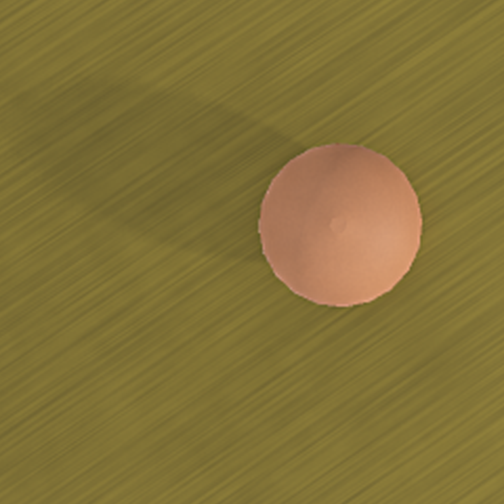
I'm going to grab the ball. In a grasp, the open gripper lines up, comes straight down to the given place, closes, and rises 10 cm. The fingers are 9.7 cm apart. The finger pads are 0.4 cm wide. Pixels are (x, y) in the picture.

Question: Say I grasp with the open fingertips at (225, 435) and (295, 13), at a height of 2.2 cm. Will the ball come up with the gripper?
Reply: No.
